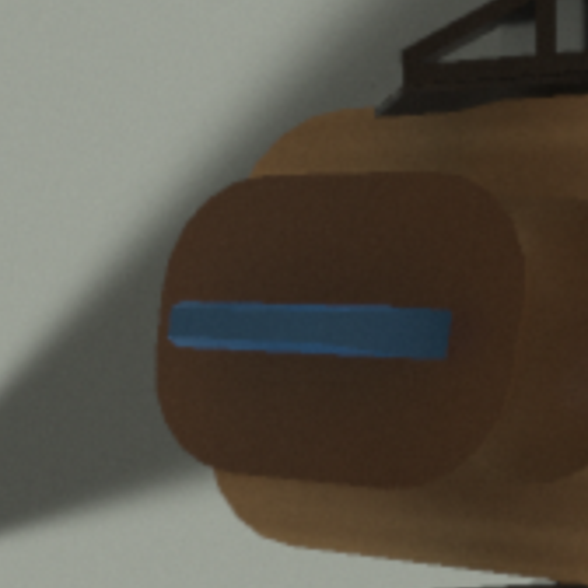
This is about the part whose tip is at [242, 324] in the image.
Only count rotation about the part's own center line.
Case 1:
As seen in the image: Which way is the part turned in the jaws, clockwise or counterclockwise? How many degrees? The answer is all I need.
clockwise, 10 degrees

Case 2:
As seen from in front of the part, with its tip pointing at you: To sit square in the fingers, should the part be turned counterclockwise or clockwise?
counterclockwise

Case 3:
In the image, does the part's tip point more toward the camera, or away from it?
toward

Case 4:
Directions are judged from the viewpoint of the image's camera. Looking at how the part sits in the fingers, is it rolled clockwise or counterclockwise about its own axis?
clockwise

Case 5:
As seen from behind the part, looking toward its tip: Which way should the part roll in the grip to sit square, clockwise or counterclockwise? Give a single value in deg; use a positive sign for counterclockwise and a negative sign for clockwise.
-10
